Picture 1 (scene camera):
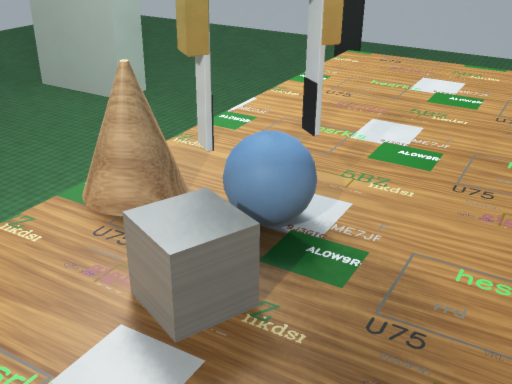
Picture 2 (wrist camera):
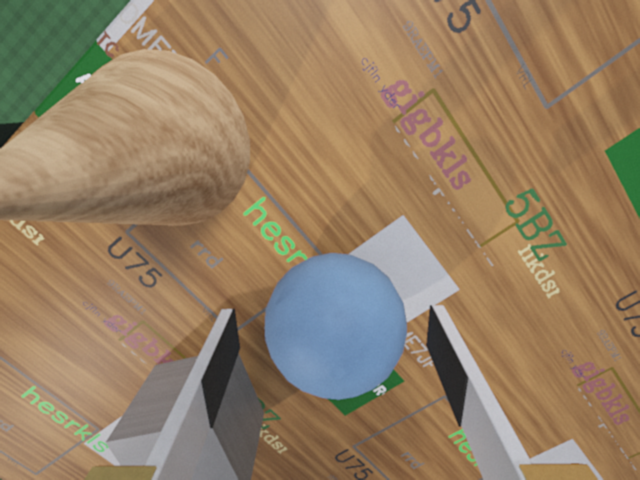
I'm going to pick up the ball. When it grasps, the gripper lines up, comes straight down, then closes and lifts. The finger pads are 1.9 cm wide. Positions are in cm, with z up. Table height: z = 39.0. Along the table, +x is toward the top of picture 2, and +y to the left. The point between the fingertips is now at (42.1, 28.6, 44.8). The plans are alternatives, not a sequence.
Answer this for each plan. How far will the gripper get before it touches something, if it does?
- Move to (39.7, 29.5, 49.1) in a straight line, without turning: All the way
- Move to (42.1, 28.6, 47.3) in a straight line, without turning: All the way
